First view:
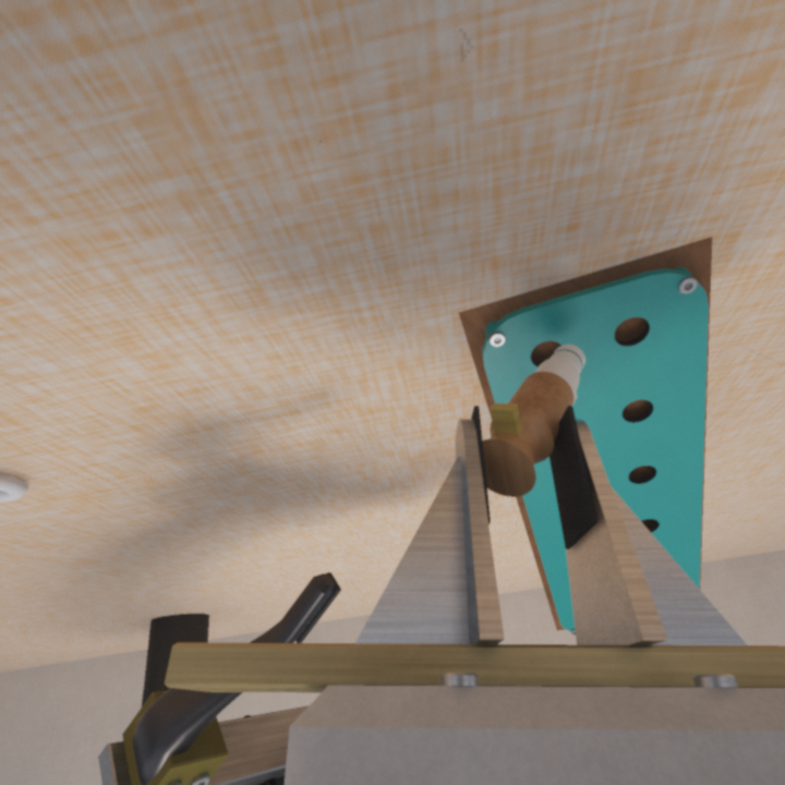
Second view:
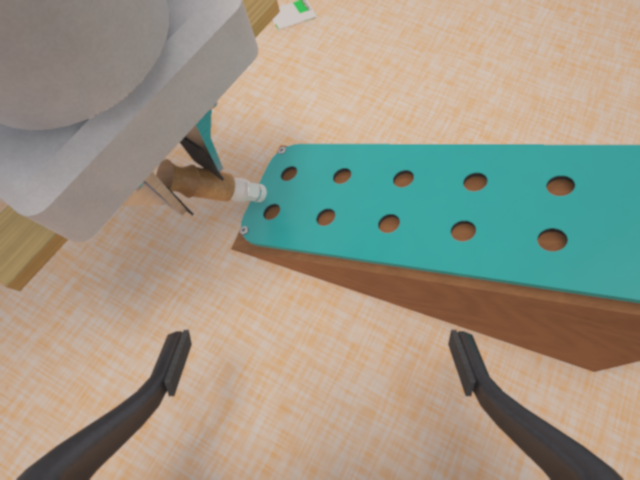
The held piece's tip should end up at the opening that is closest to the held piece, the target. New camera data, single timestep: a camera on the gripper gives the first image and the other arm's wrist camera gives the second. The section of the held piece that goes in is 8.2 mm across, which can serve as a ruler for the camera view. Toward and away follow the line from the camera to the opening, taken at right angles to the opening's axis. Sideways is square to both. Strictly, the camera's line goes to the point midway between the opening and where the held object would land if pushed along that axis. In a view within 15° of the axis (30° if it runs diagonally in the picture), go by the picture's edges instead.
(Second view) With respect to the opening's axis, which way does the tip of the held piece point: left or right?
Right
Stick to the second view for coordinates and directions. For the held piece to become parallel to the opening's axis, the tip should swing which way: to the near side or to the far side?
Near side
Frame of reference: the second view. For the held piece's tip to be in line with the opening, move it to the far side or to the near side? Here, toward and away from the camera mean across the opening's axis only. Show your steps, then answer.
The second view: tip at (260, 193), opening at (271, 211)
The first view: tip at (569, 358), opening at (547, 354)
Let g be the gap along the axis, d the offset away from the second view's camera, and s the offset to the right in the second view
s ≈ 1.7 mm
In the second view it looks 9.8 mm out along the axis: 0.72 g + 0.7 d = 9.8
In the first view it looks 2.9 mm out along the axis: 0.6 g - 0.58 d + 0.54 s = 2.9
Solving: g = 8.4 mm, d = 5.3 mm
Final answer: Near side
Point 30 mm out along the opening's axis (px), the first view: (576, 425)
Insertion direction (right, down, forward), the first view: [0.01, -0.62, 0.79]
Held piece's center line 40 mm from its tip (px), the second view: (184, 180)
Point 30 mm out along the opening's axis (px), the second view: (238, 172)
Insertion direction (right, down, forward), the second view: [0.38, 0.50, 0.78]
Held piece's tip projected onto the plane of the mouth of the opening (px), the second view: (269, 203)
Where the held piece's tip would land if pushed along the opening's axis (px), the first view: (561, 340)
